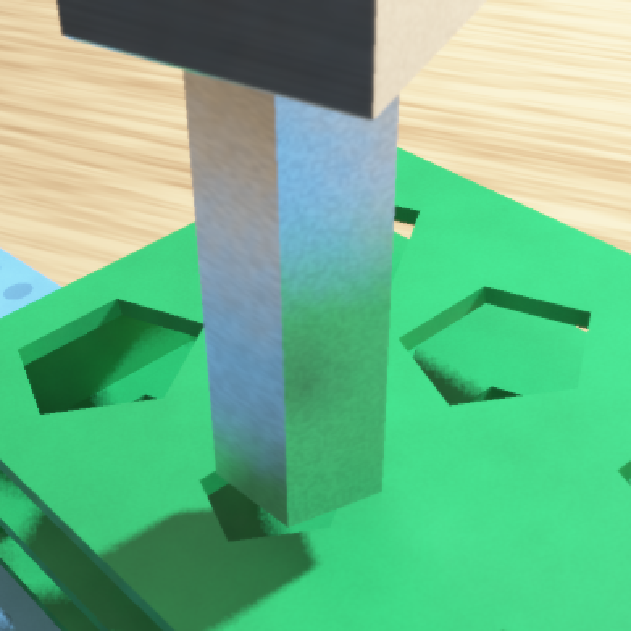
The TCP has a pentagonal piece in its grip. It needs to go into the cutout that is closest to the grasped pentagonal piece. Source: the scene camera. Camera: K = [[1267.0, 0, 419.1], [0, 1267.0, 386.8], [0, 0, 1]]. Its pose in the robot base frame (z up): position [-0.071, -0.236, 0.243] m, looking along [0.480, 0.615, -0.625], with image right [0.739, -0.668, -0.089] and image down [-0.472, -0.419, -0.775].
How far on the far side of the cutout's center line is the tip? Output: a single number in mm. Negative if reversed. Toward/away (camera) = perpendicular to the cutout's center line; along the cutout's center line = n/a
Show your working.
Tip at (303, 463), cutout at (277, 486)
Gap along the axis ≈ 12.7 mm
Pushed straight in, it lands at (312, 509)
Its miss has a component of 29.2 px toward the camera
Scale that way ≈ 3.29 px/mm
Offset = 29.2 / 3.29 = 8.9 mm
Answer: -8.9
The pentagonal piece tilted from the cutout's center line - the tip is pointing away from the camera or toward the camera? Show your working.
If it were straight, the pentagonal piece would be seen about 49° from end-on
It's seen about 45° from end-on
Its tail end leans 49 - 45 = 4° toward the camera, so its tip points away from the camera
Answer: Away
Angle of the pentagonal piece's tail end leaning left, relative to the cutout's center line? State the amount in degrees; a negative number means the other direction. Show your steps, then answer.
Tip at (303, 463)
50 mm back along its center line: (300, 258)
If it were straight, that would be at (261, 250)
The difference has a component of 35.9 px right
At about 5.82 px/mm, that's 35.9 / 5.82 = 6.2 mm
Its tail end leans asin(6.2 / 50) = 7° that way, so its tip points left
Answer: -7
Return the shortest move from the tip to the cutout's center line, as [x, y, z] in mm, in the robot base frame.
[-0.9, 10.7, 0.0]
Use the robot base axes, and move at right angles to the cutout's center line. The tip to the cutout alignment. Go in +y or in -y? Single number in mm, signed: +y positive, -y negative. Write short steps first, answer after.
Move right ≈ -6.1 mm, along [0.87, -0.49, 0.00]
Move away from the camera ≈ 8.9 mm, along [0.49, 0.87, 0.00]
y: -6.1 × -0.49 + 8.9 × 0.87 = 10.7 mm
Answer: 10.7
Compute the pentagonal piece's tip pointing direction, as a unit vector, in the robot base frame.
[-0.07, 0.13, -0.99]
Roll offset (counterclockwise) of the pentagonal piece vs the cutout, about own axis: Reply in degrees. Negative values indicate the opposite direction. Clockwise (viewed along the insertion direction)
24
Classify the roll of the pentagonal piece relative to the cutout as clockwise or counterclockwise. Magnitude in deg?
24° counterclockwise
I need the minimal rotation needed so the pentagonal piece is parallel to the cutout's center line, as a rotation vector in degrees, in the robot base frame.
[-8, -4, 0]
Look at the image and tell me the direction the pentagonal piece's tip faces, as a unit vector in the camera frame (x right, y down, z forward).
[-0.05, 0.74, 0.67]
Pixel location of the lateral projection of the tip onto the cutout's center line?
(267, 441)
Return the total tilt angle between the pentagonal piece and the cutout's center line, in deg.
9
